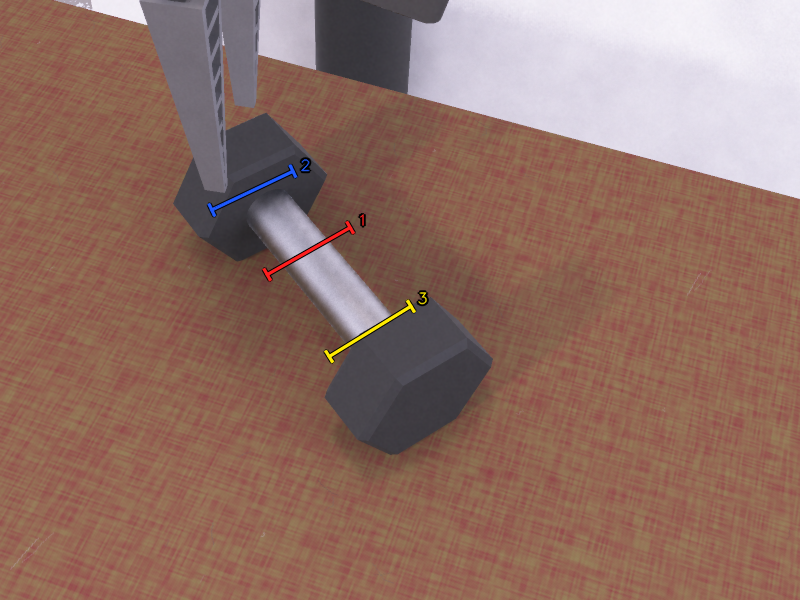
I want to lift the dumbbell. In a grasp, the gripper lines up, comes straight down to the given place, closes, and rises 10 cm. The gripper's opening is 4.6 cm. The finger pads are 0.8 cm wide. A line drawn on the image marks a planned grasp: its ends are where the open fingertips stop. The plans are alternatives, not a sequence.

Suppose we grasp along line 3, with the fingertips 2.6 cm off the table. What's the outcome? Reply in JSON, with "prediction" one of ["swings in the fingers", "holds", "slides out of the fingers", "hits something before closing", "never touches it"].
{"prediction": "swings in the fingers"}

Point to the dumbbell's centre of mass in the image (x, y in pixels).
(326, 277)

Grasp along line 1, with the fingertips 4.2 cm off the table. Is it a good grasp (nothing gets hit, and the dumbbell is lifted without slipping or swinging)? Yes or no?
No
